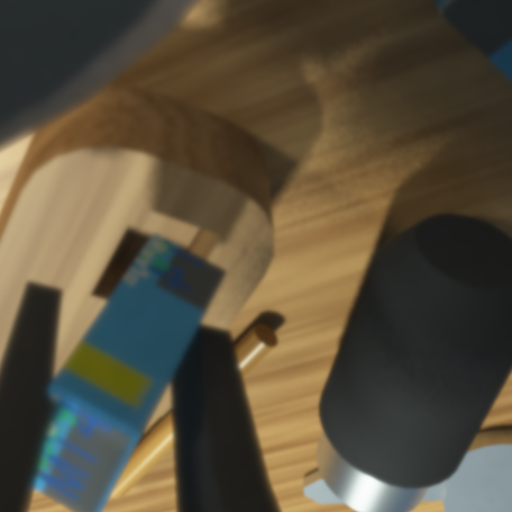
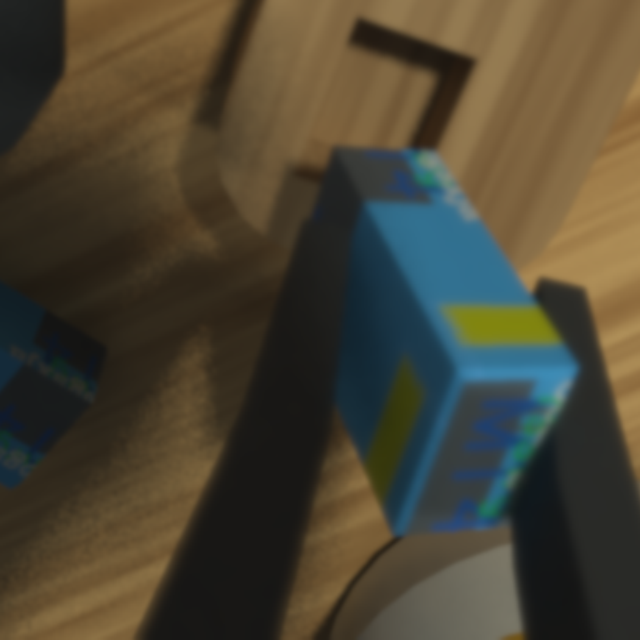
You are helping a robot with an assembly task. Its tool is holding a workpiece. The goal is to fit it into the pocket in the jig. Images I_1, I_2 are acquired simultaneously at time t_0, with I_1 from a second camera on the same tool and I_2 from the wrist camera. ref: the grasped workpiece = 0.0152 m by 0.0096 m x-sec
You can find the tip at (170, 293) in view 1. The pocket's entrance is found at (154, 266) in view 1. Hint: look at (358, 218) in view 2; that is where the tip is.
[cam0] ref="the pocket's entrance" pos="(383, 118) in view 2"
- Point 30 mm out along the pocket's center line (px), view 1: (145, 457)
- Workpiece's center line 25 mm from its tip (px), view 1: (86, 434)
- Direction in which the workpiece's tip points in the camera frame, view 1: [0.38, -0.45, 0.80]
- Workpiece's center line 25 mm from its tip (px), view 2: (468, 422)
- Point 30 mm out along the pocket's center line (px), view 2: (384, 306)
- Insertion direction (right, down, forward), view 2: [-0.04, -0.40, 0.91]
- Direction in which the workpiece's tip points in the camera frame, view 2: [-0.36, -0.49, 0.80]
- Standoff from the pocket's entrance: 9.8 mm
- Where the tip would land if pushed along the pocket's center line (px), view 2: (360, 164)
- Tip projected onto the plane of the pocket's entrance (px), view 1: (172, 240)
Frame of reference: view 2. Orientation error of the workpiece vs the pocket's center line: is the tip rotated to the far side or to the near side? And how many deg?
Near side, 7°
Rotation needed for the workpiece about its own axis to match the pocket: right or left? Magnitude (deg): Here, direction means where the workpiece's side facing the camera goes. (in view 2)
Right, 5°
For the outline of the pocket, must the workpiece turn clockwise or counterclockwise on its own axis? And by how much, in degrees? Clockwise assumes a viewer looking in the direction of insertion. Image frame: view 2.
Clockwise, 5°
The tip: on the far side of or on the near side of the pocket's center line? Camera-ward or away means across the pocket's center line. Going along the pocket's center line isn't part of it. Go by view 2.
Far side
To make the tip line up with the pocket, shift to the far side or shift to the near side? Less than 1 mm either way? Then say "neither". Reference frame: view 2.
Near side
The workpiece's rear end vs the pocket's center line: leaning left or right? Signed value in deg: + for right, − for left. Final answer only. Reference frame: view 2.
19
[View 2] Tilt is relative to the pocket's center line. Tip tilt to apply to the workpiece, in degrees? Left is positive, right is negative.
-19°
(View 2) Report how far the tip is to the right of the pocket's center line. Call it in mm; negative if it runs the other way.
-2.1
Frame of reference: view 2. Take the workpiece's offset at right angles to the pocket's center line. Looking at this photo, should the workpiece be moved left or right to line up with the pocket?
It should be moved right.
